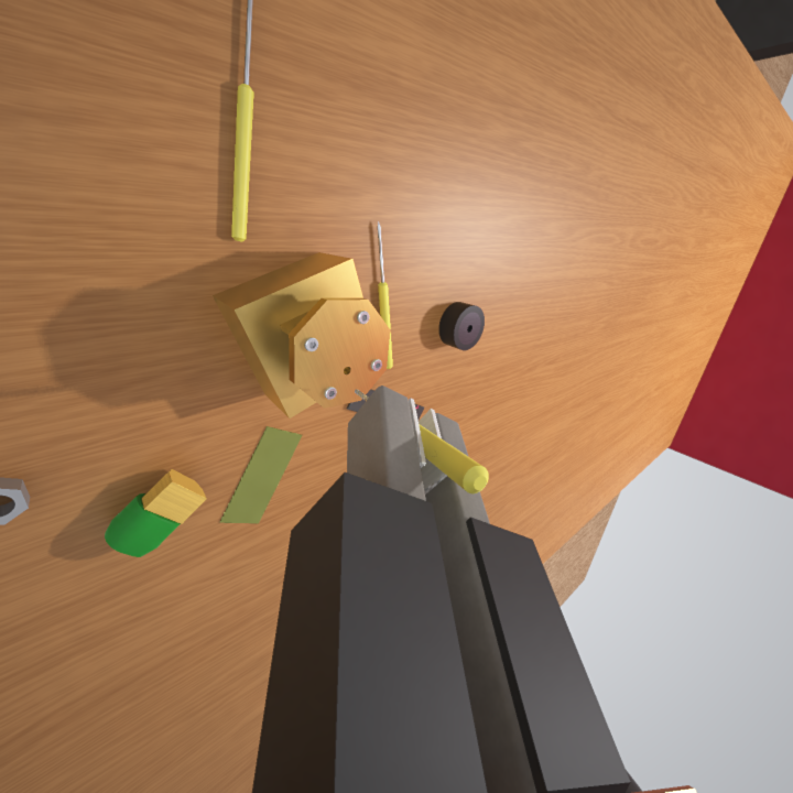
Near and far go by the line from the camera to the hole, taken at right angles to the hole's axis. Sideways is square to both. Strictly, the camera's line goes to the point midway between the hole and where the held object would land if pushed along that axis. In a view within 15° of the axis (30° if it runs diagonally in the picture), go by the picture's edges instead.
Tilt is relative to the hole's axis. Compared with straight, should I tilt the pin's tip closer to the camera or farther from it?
Closer to the camera.
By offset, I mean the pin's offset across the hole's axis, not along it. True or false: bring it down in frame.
False
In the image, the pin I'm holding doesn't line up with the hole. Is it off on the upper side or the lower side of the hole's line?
lower
